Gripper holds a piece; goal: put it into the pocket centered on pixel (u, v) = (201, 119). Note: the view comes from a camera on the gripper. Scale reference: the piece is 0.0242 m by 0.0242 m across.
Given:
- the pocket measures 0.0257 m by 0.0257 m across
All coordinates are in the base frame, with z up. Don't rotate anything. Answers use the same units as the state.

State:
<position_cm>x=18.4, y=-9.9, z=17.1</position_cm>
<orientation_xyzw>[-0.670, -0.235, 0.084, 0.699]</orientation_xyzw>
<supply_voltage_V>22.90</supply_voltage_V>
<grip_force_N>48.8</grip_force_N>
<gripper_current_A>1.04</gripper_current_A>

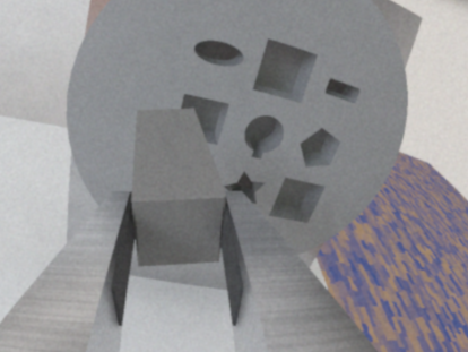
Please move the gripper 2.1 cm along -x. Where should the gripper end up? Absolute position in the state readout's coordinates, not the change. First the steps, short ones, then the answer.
Now at x=18.4, y=-9.9, z=17.1
Move by x=-2.1, y=0.0, z=0.0
x: 18.4 - 2.1 = 16.3
y: -9.9 + 0.0 = -9.9
z: 17.1 + 0.0 = 17.1
Final answer: x=16.3, y=-9.9, z=17.1
